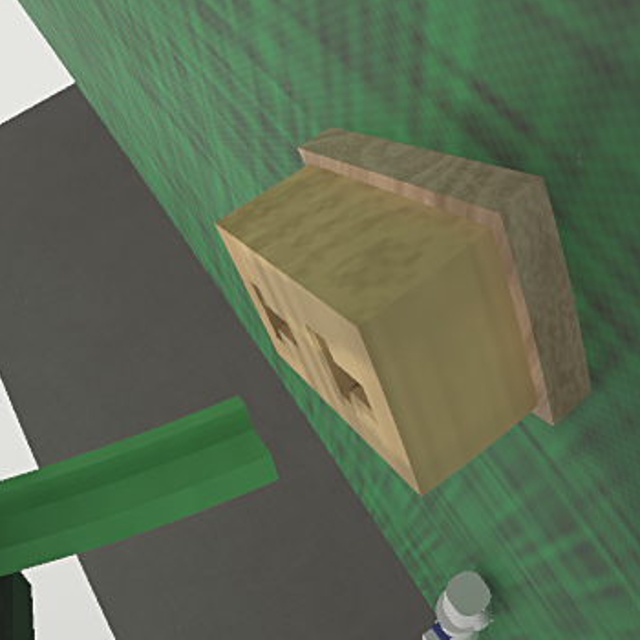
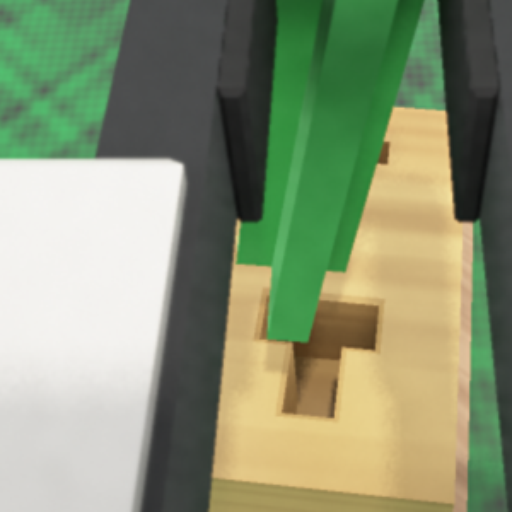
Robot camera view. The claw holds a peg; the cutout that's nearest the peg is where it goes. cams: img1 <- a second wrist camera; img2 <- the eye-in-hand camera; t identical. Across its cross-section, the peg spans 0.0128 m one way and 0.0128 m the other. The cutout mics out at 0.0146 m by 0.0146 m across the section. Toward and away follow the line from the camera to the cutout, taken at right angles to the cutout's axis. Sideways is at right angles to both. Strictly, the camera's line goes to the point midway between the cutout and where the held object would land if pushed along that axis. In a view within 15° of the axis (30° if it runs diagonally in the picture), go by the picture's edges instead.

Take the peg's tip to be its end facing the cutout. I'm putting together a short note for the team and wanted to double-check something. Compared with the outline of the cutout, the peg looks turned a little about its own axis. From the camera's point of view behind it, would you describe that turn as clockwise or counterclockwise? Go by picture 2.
Counterclockwise
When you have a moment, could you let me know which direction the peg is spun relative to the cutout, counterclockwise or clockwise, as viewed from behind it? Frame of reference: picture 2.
Counterclockwise
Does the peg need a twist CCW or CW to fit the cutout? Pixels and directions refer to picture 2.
It needs a 6° twist CW.
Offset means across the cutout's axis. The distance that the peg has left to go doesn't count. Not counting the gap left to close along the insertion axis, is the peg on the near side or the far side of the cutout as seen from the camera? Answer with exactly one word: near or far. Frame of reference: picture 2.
far
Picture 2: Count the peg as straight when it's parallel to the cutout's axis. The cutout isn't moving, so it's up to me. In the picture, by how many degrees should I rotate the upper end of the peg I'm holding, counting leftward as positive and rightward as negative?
9°
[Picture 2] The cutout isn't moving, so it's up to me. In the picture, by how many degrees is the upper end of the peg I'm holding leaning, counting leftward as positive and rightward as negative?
-9°
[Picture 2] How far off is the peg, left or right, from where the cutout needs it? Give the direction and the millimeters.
2.4 mm left
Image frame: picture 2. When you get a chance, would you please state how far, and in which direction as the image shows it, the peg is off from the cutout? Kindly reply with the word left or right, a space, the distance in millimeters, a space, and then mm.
left 2.4 mm
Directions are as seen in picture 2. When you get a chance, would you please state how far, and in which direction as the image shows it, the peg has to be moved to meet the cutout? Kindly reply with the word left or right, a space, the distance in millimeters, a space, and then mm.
right 2.4 mm
